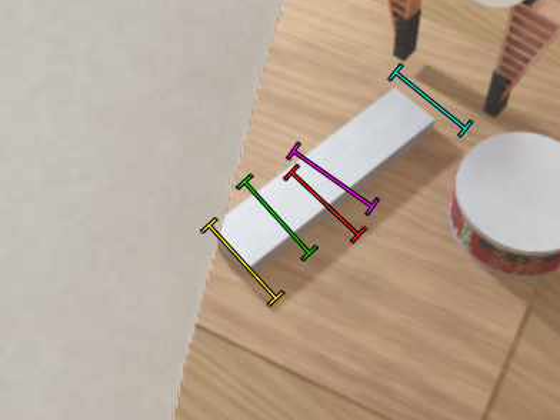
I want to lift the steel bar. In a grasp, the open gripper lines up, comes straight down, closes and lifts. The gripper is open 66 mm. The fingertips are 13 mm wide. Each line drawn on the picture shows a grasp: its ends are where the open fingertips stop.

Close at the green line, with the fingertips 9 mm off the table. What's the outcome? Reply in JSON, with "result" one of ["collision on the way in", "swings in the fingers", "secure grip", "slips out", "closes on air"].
{"result": "swings in the fingers"}
